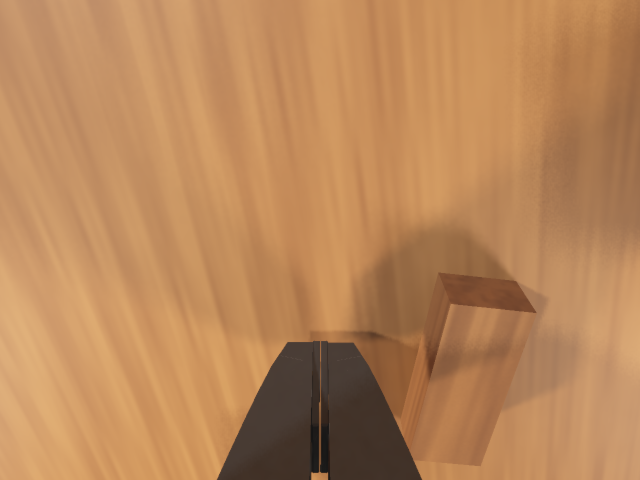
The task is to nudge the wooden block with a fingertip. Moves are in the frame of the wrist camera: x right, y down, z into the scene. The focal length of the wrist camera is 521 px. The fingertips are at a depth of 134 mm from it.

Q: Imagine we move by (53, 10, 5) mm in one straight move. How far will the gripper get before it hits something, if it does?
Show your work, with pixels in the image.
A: Path of the gripper's tip: (320, 363) to (518, 396)
Height above the table: 8 mm to 8 mm
After 16 mm, a finger hits the wooden block at (420, 417).
Answer: About 16 mm
